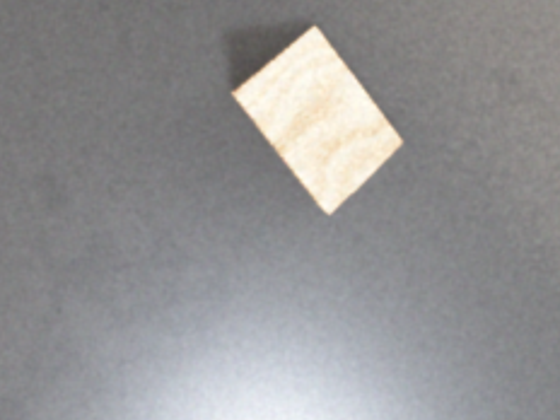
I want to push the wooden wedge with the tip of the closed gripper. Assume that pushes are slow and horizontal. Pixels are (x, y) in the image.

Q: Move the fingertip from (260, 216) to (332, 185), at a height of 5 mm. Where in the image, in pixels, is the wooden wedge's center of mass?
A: (308, 126)

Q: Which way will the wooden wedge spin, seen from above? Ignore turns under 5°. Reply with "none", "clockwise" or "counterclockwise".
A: counterclockwise
